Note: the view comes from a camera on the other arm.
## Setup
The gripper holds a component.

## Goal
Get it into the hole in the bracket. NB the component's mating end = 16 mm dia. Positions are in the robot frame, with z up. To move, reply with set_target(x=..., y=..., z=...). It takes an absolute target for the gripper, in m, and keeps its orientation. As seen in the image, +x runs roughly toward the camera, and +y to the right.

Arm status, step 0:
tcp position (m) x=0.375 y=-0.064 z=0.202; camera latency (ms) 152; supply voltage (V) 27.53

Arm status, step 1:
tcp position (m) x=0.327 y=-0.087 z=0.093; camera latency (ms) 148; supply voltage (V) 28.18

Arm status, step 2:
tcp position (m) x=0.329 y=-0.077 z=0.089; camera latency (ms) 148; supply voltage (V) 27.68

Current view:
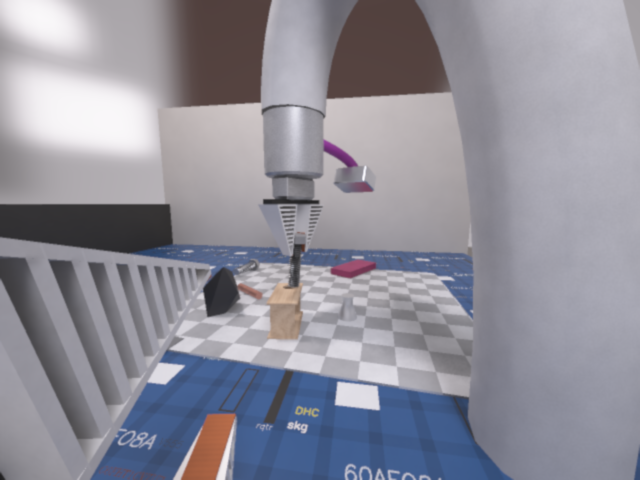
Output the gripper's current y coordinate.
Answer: -0.077 m

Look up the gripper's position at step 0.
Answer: x=0.375 y=-0.064 z=0.202
